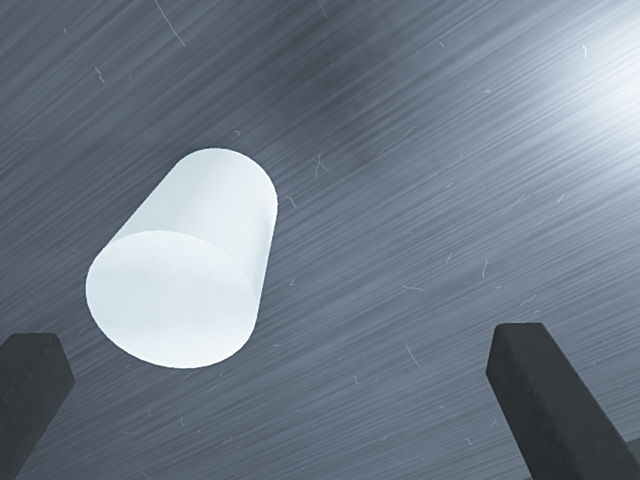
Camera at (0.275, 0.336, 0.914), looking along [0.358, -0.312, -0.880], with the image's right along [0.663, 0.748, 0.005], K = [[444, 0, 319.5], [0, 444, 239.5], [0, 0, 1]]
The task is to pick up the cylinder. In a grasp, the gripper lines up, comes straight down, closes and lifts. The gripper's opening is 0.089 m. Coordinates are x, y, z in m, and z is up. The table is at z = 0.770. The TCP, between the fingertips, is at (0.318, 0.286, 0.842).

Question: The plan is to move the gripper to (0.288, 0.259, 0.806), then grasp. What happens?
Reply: It's held firmly, and lifts cleanly.

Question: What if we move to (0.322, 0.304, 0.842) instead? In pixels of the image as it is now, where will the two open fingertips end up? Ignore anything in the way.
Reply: (137, 321) and (576, 312)

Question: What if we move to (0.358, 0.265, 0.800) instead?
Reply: (194, 364) and (454, 359)

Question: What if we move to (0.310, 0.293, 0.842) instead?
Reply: (53, 316) and (495, 306)

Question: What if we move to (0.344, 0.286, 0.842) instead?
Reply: (163, 417) and (545, 410)

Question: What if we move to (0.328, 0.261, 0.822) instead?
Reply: (83, 369) and (404, 362)

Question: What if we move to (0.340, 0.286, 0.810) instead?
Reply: (186, 321) and (490, 314)
